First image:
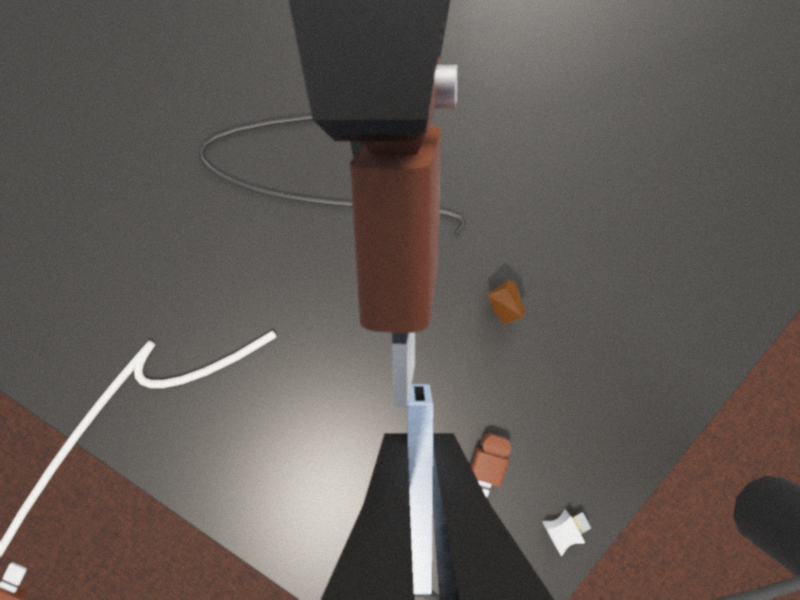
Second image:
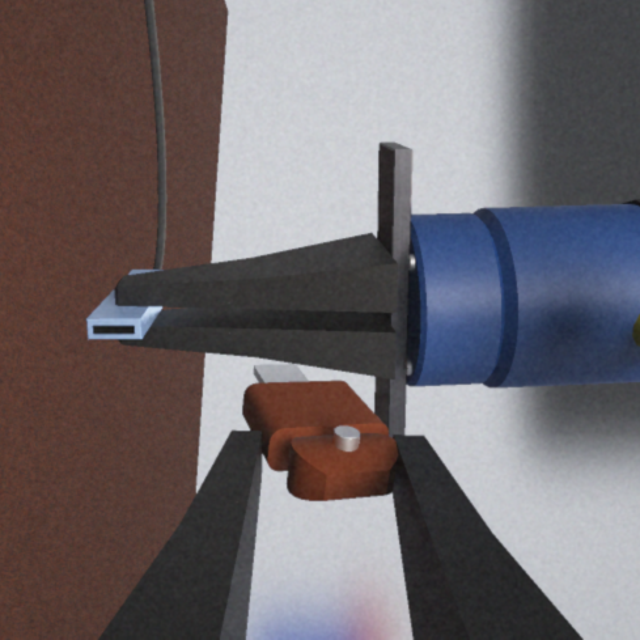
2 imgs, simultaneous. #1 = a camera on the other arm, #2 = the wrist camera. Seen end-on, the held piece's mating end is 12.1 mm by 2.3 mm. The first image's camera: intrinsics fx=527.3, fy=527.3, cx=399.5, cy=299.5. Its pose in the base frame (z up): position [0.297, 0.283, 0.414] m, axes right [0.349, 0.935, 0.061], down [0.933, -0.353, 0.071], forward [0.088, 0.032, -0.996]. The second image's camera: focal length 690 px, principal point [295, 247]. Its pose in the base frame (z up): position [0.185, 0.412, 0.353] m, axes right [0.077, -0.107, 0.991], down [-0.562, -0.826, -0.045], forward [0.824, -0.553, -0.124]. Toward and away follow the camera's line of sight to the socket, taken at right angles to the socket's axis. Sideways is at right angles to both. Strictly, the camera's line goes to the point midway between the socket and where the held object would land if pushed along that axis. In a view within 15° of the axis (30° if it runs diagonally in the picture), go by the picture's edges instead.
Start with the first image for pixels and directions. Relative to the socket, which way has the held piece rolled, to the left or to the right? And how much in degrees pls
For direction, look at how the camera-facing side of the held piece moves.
Left, 7°
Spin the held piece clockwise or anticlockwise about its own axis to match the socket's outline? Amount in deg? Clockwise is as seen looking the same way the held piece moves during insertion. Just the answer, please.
Anticlockwise, 7°
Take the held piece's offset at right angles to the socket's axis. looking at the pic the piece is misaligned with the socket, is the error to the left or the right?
to the left
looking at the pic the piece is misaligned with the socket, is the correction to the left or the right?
to the right
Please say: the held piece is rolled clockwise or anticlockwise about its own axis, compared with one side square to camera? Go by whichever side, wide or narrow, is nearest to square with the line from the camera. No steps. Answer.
Clockwise
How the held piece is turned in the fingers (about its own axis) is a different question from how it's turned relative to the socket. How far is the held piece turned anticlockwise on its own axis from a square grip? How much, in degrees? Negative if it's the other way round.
-5
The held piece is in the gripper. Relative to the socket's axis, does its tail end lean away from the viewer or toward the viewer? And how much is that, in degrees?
Toward, 19°
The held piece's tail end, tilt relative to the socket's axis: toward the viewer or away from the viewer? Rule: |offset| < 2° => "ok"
Toward
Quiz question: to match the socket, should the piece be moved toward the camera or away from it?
Away from it
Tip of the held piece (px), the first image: [404, 386]
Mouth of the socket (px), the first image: [419, 393]
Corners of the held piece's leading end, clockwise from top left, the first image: [402, 366], [414, 367], [407, 407], [394, 406]
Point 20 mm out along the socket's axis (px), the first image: [419, 321]
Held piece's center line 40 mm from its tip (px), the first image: [401, 159]
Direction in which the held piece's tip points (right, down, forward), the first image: [0.02, 0.88, 0.48]
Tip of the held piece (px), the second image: [274, 368]
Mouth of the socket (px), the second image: [113, 329]
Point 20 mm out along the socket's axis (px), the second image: [93, 355]
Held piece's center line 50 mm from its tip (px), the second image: [343, 466]
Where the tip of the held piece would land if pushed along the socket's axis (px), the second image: [277, 343]
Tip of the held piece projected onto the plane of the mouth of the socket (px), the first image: [404, 481]
